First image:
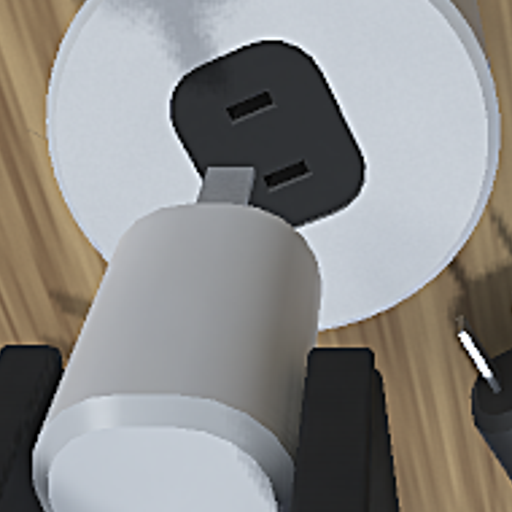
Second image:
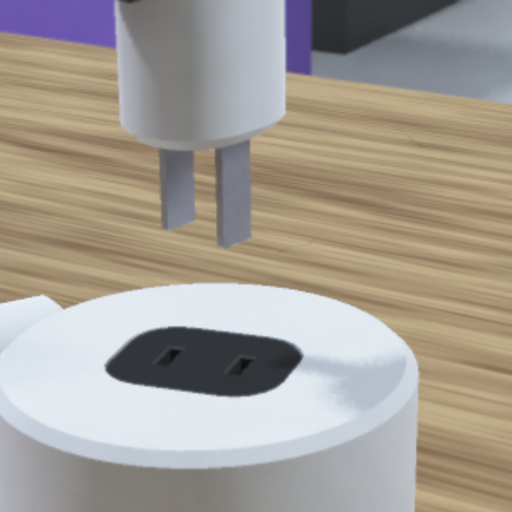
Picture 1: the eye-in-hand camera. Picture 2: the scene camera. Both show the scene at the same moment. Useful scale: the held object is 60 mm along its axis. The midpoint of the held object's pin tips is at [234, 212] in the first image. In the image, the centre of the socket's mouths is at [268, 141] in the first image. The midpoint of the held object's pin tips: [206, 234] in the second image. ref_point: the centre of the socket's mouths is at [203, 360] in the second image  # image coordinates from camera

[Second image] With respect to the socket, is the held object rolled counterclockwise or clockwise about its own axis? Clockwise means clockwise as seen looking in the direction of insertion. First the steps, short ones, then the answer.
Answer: Across its leading end, its midline runs from [192, 240] to [219, 229]
Matched to the socket, that would run from [199, 241] to [213, 228]
So it's rolled about 24° clockwise
=> clockwise
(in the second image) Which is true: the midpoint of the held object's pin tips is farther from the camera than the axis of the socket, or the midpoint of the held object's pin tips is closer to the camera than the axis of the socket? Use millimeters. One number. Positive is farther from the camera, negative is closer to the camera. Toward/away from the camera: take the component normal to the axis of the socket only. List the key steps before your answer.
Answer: The second image: leading end at [206, 234], socket at [203, 360]
The first image: leading end at [234, 212], socket at [268, 141]
Let g be the gap along the axis, d the offset away from the second image's camera, and s the offset to the right in the second image
s ≈ 1.0 mm
In the second image it looks 20.3 mm out along the axis: 0.91 g + 0.41 d = 20.3
In the first image it looks 10.6 mm out along the axis: 0.42 g + 0.79 d - 0.44 s = 10.6
Solving: g = 21.1 mm, d = 2.8 mm
=> 2.8
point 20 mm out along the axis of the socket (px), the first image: [253, 200]
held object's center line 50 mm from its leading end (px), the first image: [176, 437]
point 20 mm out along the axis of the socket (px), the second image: [200, 247]
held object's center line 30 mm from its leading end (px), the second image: [201, 52]
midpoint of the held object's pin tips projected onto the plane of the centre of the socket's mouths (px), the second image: [209, 353]
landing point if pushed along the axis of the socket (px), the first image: [251, 149]
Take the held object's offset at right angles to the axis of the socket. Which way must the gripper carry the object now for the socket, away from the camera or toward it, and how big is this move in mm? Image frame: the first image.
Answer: Toward the camera, 2.0 mm.
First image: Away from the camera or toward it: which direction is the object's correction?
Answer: Toward the camera.
